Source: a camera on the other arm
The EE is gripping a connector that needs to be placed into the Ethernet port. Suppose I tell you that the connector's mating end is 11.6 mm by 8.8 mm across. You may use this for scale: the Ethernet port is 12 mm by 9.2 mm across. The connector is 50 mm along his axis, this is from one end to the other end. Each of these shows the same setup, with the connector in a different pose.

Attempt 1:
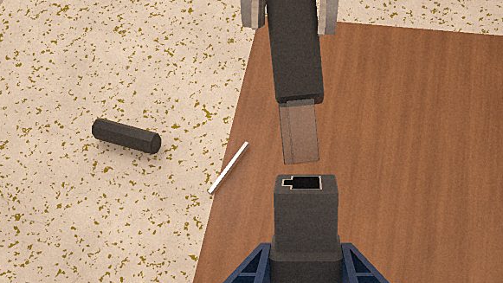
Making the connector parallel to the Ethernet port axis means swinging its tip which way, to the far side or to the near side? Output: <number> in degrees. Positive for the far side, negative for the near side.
16

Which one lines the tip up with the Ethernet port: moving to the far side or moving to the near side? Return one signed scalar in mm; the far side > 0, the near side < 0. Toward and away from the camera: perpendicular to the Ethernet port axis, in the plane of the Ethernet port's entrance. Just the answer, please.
0.0

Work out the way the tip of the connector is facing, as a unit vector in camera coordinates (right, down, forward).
[0.09, 0.99, 0.14]

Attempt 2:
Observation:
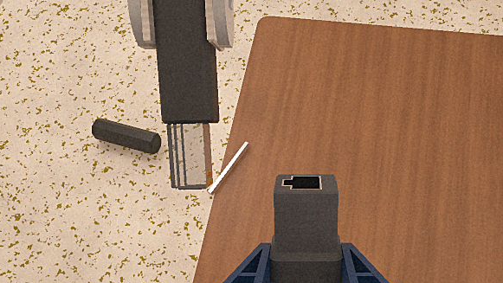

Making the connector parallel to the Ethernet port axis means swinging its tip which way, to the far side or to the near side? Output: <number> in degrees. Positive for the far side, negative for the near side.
10

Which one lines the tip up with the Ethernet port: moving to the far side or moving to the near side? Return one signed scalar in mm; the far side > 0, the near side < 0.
5.0

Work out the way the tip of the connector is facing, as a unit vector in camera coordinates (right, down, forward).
[0.02, 0.97, 0.23]

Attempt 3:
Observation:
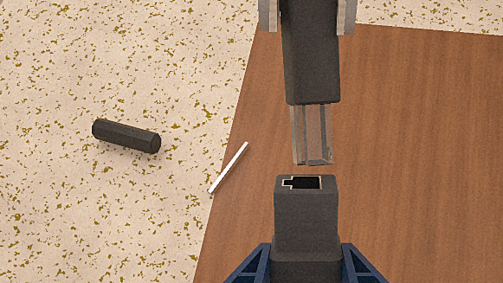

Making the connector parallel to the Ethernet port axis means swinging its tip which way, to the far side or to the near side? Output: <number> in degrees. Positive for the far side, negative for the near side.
6

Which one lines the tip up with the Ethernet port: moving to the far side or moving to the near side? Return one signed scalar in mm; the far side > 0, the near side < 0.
-4.8

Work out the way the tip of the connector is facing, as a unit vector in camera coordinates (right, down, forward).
[0.06, 0.95, 0.30]

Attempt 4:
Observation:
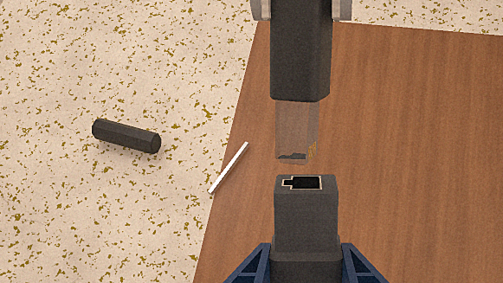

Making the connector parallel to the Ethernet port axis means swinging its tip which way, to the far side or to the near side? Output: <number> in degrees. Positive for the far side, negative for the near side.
-1

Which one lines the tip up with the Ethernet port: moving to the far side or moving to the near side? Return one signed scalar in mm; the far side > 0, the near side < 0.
0.6

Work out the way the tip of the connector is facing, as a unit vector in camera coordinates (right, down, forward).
[-0.03, 0.91, 0.42]

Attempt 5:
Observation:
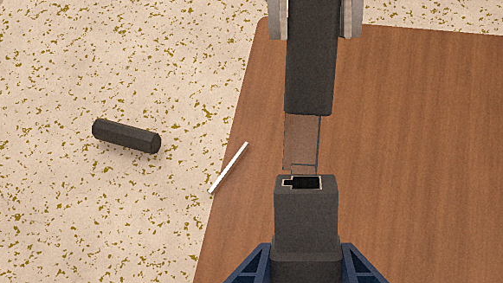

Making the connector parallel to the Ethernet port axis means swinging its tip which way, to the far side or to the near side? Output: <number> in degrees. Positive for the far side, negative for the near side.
0

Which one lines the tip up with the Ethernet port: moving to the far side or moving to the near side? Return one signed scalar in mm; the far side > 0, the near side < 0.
-3.8

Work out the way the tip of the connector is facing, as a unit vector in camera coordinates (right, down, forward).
[-0.06, 0.91, 0.41]

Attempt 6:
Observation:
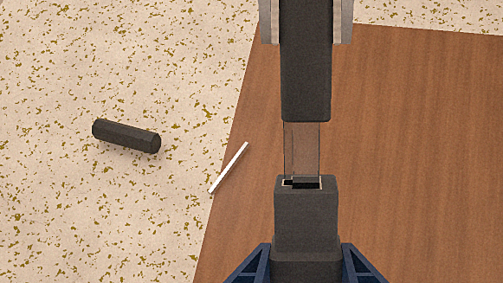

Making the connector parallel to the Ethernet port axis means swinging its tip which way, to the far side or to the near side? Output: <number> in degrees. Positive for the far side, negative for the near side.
0

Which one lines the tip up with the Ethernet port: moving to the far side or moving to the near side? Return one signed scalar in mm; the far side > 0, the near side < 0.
0.0

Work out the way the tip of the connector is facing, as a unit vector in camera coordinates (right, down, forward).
[0.00, 0.91, 0.40]

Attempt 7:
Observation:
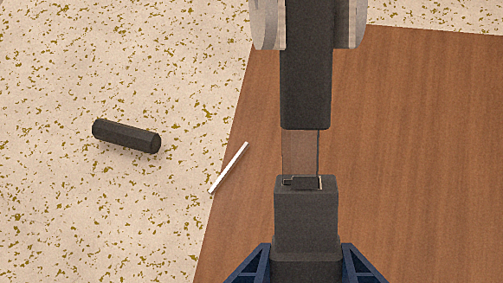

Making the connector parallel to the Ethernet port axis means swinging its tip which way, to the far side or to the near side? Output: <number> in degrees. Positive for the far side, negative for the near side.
-3

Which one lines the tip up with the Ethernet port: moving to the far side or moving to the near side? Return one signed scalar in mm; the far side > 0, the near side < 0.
1.4

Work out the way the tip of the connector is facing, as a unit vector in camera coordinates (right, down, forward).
[-0.01, 0.89, 0.45]

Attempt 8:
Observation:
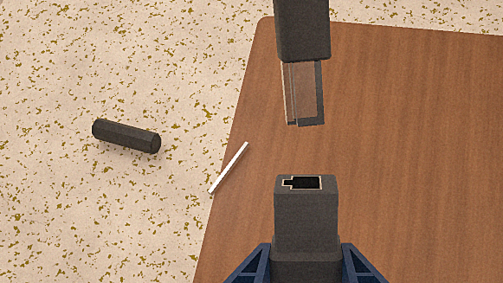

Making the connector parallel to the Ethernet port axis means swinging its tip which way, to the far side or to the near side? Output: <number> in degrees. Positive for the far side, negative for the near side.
-1

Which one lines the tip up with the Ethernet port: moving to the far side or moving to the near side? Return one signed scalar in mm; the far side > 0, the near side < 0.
-4.5

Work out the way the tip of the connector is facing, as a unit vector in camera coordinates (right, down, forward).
[0.07, 0.90, 0.43]
